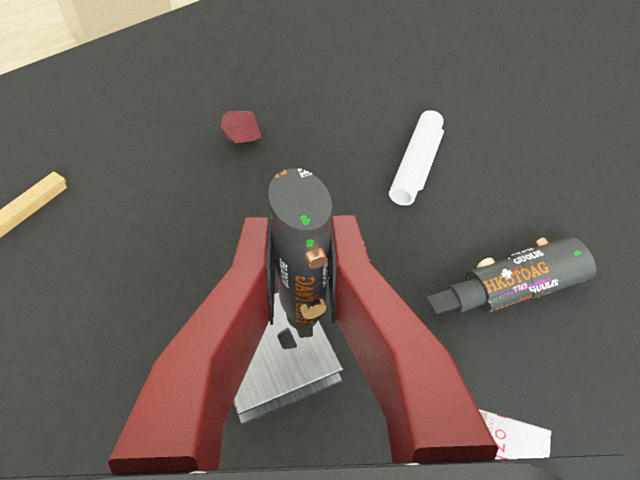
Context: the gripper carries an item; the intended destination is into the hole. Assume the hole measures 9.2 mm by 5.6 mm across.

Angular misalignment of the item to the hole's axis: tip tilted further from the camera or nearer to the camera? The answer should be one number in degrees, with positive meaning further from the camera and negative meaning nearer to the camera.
0
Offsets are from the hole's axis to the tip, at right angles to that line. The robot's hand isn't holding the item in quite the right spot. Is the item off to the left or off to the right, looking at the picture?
It's off to the right.
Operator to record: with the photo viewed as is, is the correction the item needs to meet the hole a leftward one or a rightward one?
Leftward
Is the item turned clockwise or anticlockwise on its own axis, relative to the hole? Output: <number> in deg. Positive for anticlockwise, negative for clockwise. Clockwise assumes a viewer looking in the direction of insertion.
-2
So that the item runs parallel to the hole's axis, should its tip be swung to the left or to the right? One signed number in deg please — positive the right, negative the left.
0
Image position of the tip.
(302, 329)
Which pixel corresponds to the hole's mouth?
(286, 339)
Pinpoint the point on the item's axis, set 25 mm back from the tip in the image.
(302, 293)
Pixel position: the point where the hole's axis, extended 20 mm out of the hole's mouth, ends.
(284, 313)
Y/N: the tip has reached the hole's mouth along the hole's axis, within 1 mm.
no
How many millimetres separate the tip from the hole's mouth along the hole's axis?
10 mm
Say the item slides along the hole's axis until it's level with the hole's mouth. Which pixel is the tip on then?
(303, 341)
